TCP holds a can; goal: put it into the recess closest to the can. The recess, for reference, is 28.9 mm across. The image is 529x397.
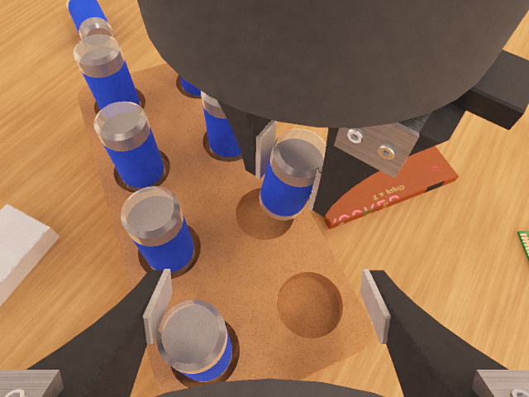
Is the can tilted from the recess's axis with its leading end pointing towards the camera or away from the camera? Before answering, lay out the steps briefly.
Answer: If it were straight, the can would be seen about 29° from end-on
It's seen about 26° from end-on
Its top leans 29 - 26 = 3° towards the camera, so its leading end points away from the camera
Final answer: away

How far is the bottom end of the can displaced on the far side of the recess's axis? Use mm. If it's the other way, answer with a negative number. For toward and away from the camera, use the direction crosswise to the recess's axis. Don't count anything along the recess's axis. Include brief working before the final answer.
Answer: Leading end at (281, 200), recess at (265, 212)
Gap along the axis ≈ 4.4 mm
Pushed straight in, it lands at (280, 204)
Its miss has a component of 9.3 px away from the camera
Scale that way ≈ 1.78 px/mm
Offset = 9.3 / 1.78 = 5.2 mm
Final answer: 5.2

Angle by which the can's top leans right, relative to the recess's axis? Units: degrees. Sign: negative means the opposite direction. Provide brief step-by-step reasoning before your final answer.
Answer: Leading end at (281, 200)
30 mm back along its center line: (293, 171)
If it were straight, that would be at (285, 165)
The difference has a component of 8.4 px right
At about 2.38 px/mm, that's 8.4 / 2.38 = 3.5 mm
Its top leans asin(3.5 / 30) = 7° that way, so its leading end points left
Final answer: 7

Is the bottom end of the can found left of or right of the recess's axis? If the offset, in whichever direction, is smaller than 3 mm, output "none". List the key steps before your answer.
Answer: Leading end at (281, 200), recess at (265, 212)
Gap along the axis ≈ 4.4 mm
Pushed straight in, it lands at (280, 204)
Its miss has a component of 14.9 px right
Scale that way ≈ 2.02 px/mm
Offset = 14.9 / 2.02 = 7.4 mm
Final answer: right

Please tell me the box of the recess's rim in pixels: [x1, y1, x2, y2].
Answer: [235, 187, 294, 239]

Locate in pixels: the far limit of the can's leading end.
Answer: (282, 184)

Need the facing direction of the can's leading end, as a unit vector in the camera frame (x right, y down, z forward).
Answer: [-0.13, 0.41, 0.90]

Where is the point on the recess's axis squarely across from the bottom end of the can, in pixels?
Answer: (265, 208)
